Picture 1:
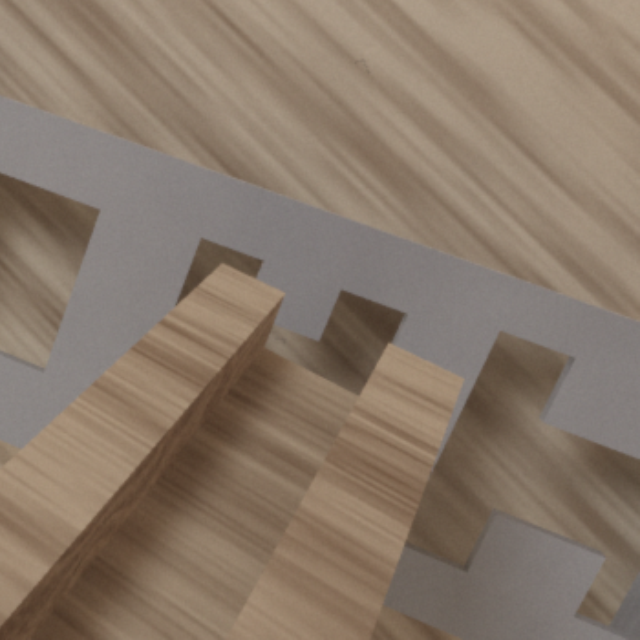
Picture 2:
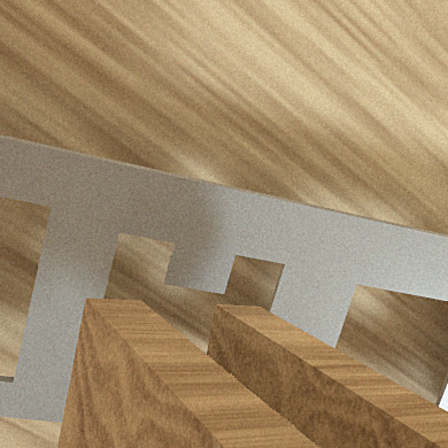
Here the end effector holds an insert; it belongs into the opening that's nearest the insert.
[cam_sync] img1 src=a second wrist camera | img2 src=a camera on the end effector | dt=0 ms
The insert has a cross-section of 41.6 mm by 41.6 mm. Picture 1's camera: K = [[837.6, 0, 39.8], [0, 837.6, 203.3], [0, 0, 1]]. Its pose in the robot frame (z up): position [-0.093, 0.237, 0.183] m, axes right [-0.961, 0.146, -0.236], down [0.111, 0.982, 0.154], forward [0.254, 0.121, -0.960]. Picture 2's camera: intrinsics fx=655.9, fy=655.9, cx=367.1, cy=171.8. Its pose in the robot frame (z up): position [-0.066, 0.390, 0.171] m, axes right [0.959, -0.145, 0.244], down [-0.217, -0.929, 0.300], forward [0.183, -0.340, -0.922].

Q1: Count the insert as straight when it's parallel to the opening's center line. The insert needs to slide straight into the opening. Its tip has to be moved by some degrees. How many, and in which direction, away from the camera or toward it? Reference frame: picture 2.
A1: 14 degrees, toward the camera.
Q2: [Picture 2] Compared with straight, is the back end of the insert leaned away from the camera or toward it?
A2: Toward the camera
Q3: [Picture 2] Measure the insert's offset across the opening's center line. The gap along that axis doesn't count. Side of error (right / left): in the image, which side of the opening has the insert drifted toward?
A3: Left
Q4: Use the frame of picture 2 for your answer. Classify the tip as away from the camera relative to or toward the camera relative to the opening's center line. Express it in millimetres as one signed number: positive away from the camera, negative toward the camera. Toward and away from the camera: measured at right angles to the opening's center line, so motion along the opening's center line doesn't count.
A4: 3.1
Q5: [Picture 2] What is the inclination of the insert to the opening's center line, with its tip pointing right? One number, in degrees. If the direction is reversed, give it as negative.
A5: -19
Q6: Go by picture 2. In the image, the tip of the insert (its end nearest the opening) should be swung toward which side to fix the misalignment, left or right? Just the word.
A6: right
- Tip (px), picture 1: [297, 407]
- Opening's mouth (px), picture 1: [263, 368]
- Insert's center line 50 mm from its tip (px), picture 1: [175, 594]
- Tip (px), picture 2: [161, 390]
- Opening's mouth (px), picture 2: [185, 321]
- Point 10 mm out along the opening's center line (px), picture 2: [184, 341]
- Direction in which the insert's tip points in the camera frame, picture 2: [-0.57, -0.07, 0.82]
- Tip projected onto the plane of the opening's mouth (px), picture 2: [166, 331]
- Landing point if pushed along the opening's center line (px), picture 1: [290, 359]
